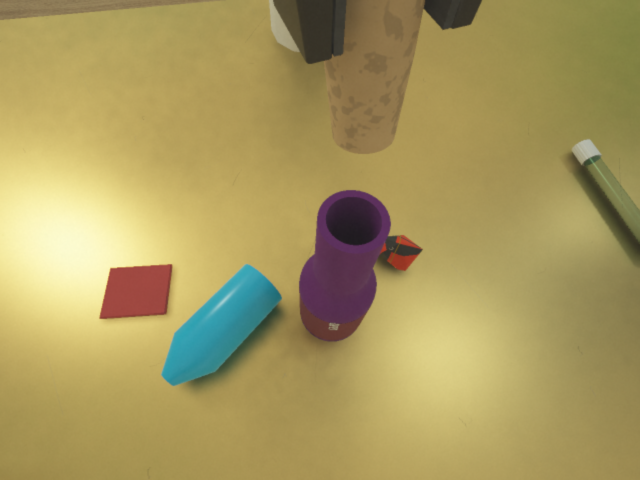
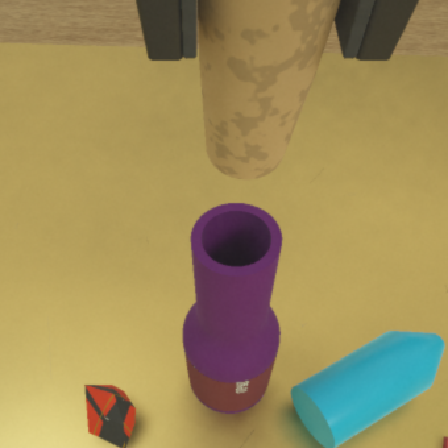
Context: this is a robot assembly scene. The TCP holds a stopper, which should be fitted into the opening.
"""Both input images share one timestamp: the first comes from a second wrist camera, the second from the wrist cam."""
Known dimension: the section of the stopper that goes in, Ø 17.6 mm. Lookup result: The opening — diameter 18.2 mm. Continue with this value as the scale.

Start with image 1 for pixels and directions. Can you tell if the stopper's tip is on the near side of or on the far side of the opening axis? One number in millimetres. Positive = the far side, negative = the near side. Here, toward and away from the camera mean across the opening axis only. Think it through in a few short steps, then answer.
Image 1: tip at (363, 133), opening at (353, 220)
Image 2: tip at (245, 146), opening at (236, 237)
Let g be the gap along the axis, d the offset away from image 1's camera, and s the offset to the right in image 1
s ≈ -2.8 mm
In image 1 it looks 20.6 mm out along the axis: 0.53 g + 0.85 d + 0.02 s = 20.6
In image 2 it looks 17.1 mm out along the axis: 0.61 g - 0.69 d + 0.39 s = 17.1
Solving: g = 33.6 mm, d = 3.3 mm
Answer: 3.3
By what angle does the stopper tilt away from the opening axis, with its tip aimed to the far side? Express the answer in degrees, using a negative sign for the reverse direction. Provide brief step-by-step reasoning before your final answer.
Tip at (363, 133)
20 mm back along its center line: (368, 45)
If it were straight, that would be at (380, 53)
The difference has a component of 7.2 px to the far side
At about 3.27 px/mm, that's 7.2 / 3.27 = 2.2 mm
Its top leans asin(2.2 / 20) = 6° that way, so its tip points to the near side
Answer: -6
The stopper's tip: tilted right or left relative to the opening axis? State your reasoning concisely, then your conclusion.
Tip at (363, 133)
20 mm back along its center line: (368, 45)
If it were straight, that would be at (380, 53)
The difference has a component of 13.4 px left
At about 5.3 px/mm, that's 13.4 / 5.3 = 2.5 mm
Its top leans asin(2.5 / 20) = 7° that way, so its tip points right
Answer: Right
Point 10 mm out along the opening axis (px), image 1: (358, 202)
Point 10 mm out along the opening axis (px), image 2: (237, 211)
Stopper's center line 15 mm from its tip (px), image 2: (254, 81)
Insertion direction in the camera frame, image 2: [0.04, 0.47, 0.88]
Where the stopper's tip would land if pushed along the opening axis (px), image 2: (238, 251)
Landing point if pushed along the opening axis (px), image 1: (347, 209)
